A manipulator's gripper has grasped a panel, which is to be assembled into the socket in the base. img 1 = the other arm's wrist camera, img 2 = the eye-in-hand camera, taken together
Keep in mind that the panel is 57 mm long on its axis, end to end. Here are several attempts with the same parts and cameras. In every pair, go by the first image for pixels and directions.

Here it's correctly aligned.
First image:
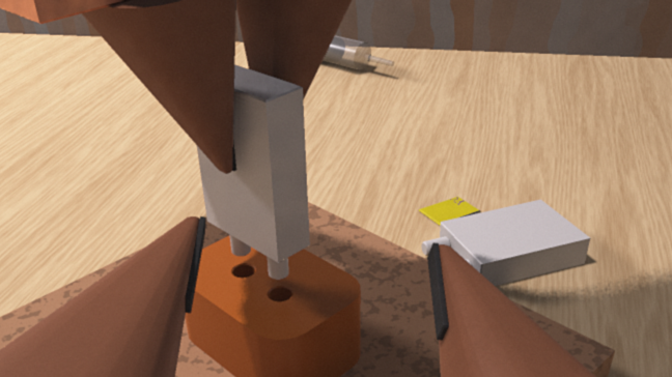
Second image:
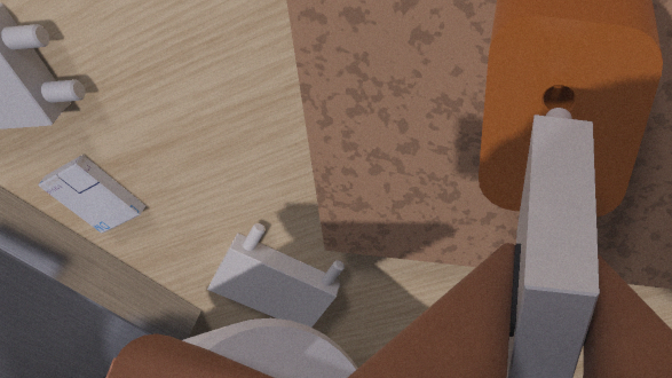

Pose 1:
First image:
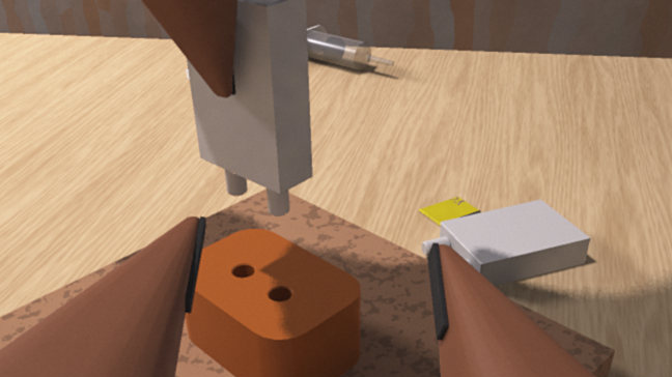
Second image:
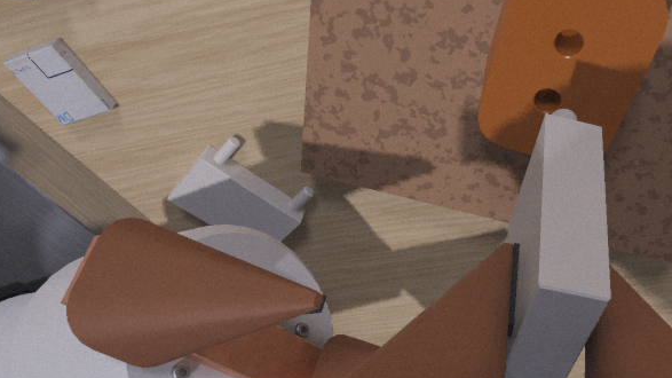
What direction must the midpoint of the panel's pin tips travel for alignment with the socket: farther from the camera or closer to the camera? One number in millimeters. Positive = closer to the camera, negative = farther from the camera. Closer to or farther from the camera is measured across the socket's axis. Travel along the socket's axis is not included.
-2
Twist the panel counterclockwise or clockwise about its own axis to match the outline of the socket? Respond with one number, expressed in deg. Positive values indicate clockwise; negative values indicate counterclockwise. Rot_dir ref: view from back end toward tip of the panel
2
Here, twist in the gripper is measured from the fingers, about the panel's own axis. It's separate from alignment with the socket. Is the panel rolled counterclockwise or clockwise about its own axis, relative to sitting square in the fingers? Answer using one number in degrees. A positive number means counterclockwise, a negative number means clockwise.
-8
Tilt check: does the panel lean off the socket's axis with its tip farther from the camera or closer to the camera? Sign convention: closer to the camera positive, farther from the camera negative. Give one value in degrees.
0
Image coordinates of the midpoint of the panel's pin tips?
[257, 201]

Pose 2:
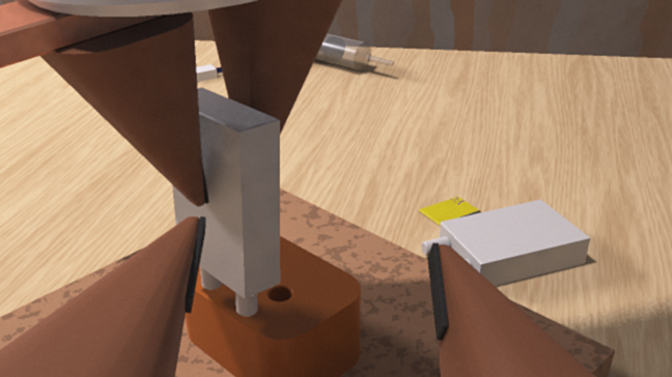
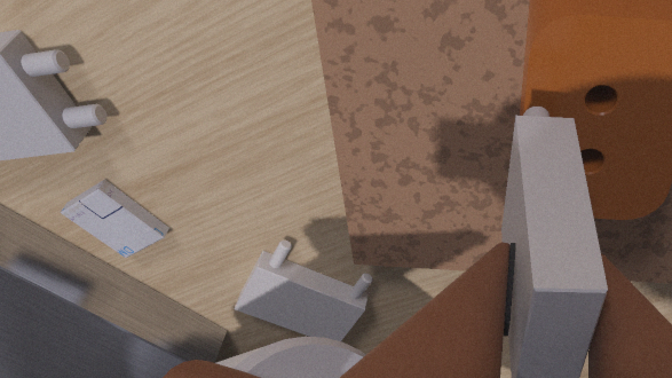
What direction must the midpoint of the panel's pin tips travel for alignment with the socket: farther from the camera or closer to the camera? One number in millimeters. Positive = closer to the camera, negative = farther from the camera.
-11
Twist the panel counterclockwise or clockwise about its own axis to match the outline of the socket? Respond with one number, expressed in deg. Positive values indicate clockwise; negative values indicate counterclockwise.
-2
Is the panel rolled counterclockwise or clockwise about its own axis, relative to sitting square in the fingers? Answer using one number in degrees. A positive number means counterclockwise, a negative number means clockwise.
0
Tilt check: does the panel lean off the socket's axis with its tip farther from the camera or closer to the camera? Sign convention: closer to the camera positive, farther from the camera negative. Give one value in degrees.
3
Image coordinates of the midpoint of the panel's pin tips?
[228, 298]

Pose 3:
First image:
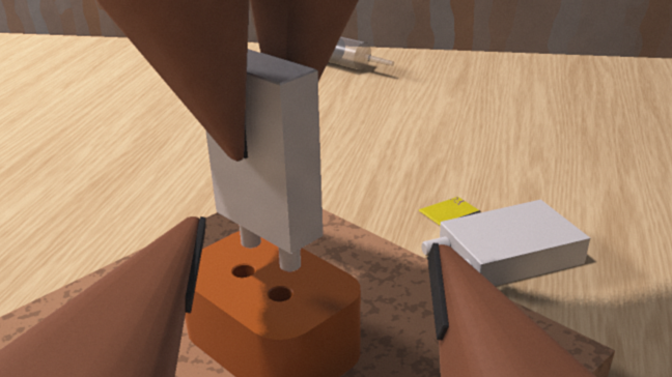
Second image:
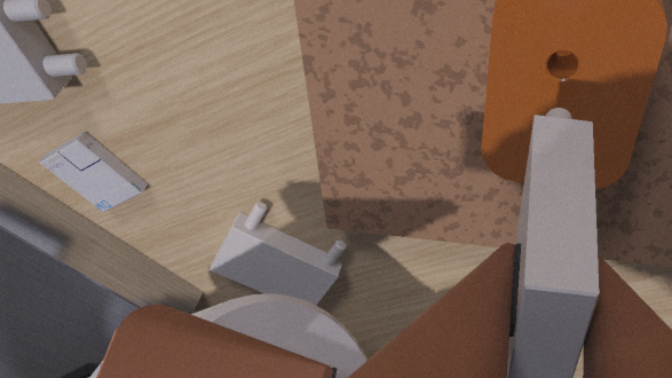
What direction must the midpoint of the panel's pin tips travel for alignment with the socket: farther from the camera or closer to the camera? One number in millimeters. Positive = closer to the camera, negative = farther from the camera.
-4
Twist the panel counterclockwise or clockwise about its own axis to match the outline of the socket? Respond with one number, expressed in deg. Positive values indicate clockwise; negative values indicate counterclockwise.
0
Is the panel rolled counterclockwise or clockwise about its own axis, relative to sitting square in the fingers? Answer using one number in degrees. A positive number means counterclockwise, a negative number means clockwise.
0
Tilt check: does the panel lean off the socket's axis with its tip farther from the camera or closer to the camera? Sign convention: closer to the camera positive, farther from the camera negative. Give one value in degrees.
0
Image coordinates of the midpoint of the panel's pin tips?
[270, 255]

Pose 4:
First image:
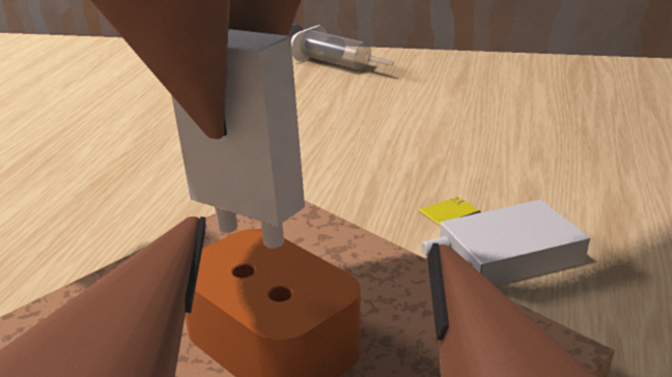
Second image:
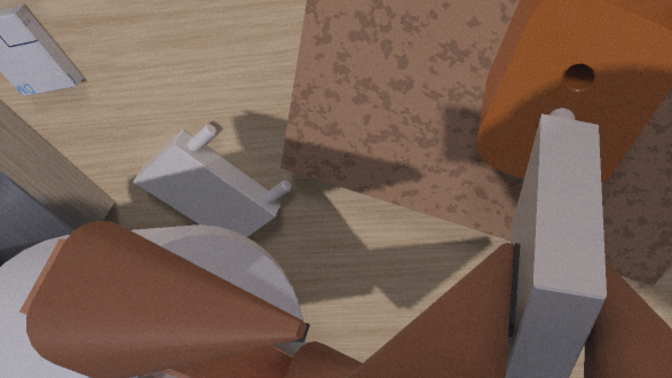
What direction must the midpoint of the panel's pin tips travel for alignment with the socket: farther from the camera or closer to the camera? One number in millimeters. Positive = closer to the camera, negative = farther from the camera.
-2
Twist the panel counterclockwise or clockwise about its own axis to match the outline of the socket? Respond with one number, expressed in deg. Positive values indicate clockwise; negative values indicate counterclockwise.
11
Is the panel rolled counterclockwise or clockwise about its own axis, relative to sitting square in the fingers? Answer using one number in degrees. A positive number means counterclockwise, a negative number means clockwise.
-5
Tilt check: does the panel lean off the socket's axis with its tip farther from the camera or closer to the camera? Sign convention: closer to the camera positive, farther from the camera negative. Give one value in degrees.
2
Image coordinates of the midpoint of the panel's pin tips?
[250, 236]

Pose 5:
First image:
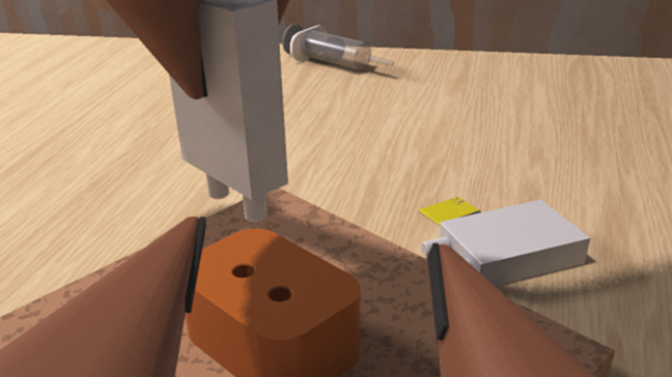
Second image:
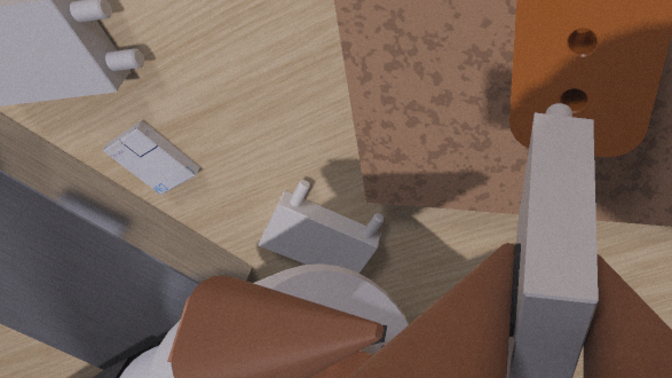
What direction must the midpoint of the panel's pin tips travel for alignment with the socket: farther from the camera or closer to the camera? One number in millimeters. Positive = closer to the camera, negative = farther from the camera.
-3
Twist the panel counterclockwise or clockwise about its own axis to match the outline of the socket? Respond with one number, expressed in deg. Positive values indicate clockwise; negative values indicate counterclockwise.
-3
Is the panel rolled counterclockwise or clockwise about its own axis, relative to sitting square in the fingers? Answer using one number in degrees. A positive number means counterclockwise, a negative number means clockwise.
0
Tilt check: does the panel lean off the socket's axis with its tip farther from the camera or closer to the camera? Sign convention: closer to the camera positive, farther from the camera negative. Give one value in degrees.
0
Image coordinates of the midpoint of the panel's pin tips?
[237, 206]
